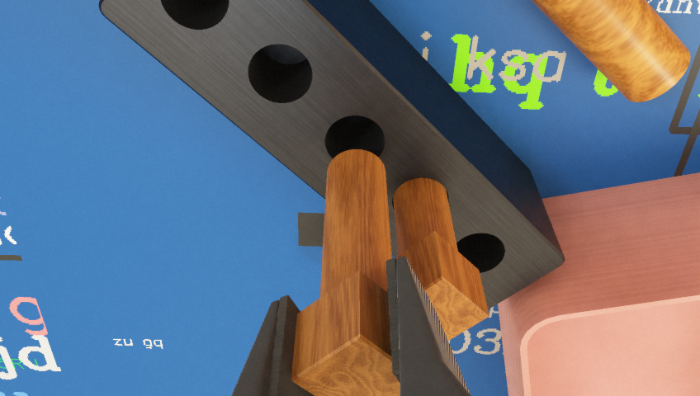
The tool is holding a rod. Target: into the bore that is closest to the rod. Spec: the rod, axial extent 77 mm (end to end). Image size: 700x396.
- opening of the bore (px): (355, 142)
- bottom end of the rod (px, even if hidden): (356, 170)
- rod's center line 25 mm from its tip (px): (356, 222)
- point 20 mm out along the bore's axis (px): (355, 179)
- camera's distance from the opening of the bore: 19.9 cm
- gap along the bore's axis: 7.9 mm
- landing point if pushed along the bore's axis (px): (356, 156)
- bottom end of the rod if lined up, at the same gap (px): (355, 156)
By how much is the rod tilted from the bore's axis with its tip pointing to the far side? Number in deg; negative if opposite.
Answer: 0
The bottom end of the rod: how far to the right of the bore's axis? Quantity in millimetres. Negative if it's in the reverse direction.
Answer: 0.3
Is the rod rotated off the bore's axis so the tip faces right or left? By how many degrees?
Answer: 0 deg
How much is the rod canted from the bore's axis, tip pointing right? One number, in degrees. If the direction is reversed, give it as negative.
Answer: 0
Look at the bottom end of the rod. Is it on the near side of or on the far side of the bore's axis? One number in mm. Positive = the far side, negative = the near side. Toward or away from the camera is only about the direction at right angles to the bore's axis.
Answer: 5.0
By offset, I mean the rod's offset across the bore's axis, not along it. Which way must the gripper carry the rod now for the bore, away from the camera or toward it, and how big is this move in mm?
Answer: Toward the camera, 5.0 mm.
